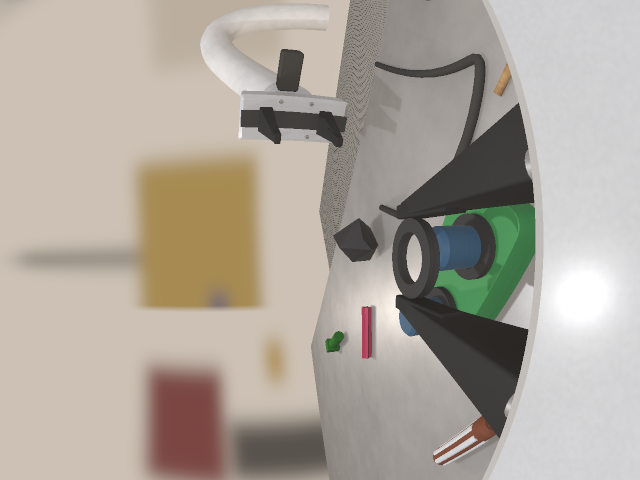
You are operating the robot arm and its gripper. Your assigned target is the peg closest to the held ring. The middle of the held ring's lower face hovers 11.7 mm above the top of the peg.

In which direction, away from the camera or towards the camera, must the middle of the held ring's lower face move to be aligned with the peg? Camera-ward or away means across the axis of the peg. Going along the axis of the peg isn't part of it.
Away

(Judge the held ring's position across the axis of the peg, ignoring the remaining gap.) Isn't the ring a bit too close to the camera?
Yes

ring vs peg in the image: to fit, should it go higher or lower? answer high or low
high

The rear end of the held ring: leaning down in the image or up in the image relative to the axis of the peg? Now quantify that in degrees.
2.0° up

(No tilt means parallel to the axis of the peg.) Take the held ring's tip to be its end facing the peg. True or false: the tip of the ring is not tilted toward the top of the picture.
True

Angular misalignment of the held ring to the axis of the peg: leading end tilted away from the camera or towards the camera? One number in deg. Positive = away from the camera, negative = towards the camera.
0.2
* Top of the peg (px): [433, 248]
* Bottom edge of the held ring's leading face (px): [418, 297]
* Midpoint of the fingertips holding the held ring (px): [406, 257]
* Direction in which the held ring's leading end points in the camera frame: [0.99, 0.00, 0.16]
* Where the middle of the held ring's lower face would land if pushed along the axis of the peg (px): [442, 256]
